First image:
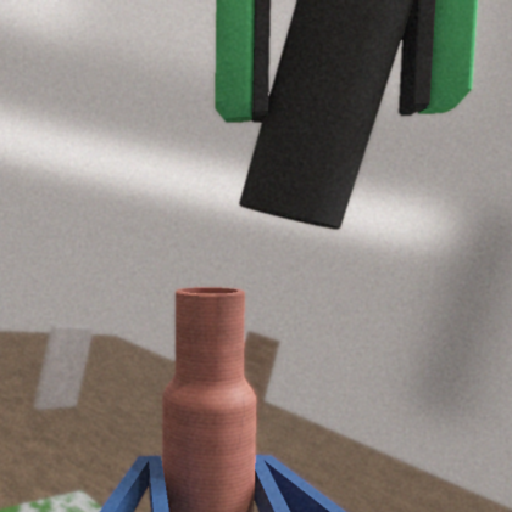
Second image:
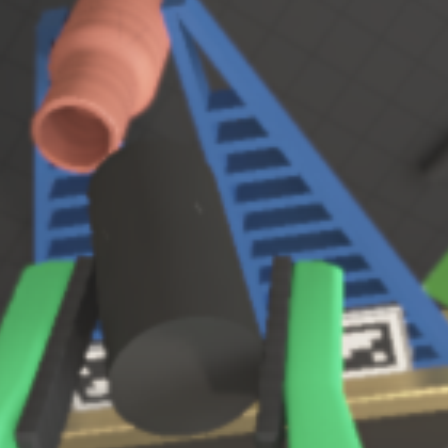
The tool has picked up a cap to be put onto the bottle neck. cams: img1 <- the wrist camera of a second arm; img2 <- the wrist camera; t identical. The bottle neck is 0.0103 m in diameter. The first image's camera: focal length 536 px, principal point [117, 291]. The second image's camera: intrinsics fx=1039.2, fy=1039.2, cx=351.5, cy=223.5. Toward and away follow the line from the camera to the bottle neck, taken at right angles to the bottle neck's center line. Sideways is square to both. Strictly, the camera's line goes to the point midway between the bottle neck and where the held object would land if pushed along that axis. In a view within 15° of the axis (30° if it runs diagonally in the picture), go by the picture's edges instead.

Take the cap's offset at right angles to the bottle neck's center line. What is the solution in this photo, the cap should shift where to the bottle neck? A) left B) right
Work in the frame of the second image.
A

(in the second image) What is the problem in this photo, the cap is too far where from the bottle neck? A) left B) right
B

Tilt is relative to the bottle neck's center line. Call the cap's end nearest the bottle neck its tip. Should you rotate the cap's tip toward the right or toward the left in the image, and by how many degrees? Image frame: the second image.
Toward the right, 14°

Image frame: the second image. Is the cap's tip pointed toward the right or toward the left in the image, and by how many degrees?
Toward the left, 14°
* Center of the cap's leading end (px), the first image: [287, 218]
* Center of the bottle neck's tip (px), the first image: [209, 290]
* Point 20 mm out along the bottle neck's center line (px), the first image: [210, 153]
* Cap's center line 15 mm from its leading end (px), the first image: [320, 110]
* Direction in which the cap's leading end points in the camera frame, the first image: [-0.24, 0.96, 0.17]
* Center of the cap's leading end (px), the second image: [152, 193]
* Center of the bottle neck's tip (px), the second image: [75, 136]
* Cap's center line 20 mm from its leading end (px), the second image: [175, 305]
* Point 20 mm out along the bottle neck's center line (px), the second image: [33, 234]
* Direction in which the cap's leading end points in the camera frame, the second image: [-0.26, -0.57, 0.78]
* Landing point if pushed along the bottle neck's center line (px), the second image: [166, 144]
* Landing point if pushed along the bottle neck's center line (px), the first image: [285, 292]

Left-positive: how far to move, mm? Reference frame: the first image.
10.8 mm

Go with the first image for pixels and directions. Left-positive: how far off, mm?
-10.8 mm
